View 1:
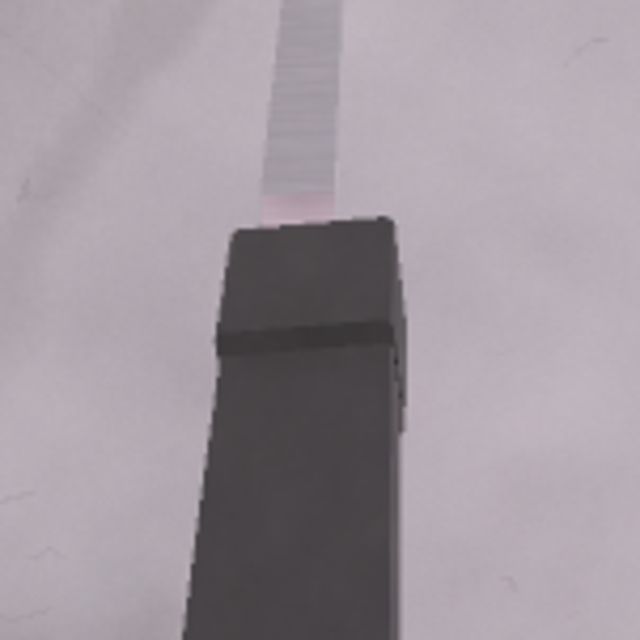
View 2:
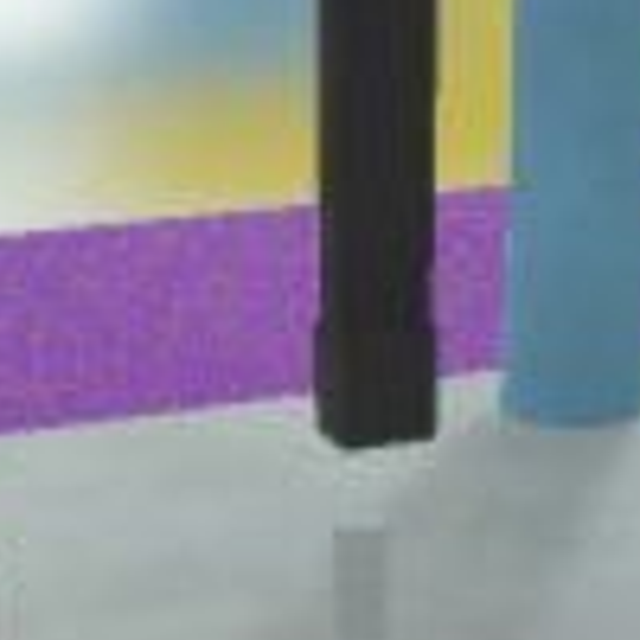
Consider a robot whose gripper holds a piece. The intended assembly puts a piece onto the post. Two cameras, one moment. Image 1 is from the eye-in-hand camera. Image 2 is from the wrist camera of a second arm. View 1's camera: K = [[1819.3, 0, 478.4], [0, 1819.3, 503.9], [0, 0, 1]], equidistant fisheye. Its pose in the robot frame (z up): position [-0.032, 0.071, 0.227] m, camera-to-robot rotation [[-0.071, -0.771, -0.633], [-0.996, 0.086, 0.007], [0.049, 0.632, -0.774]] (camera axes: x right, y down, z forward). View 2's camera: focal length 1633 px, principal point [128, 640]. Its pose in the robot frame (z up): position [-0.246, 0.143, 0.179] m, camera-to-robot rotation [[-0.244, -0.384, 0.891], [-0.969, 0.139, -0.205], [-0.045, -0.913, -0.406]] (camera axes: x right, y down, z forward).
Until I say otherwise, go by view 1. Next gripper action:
Roll the piece 4° clockwise, as seen from its rear end. Shift the piece 1.6 mm to the left and 0.8 mm away from the viewer. Then push it straight on.
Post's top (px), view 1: [298, 213]
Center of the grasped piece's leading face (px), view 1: [319, 276]
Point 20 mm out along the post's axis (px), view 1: [287, 382]
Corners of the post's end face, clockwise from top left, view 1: [259, 195], [334, 192], [336, 231], [262, 233]
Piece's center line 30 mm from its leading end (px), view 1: [297, 597]
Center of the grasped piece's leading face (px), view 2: [375, 435]
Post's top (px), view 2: [360, 523]
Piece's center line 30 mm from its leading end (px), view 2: [376, 136]
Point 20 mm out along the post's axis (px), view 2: [362, 335]
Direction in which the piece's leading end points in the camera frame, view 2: [0.06, 0.90, 0.42]
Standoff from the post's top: 9.3 mm
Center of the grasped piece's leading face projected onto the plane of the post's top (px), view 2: [373, 519]
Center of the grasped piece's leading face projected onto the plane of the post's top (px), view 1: [322, 204]
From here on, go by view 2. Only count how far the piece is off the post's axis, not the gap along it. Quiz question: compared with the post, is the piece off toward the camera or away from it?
Away from it
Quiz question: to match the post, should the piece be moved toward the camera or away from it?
Toward it
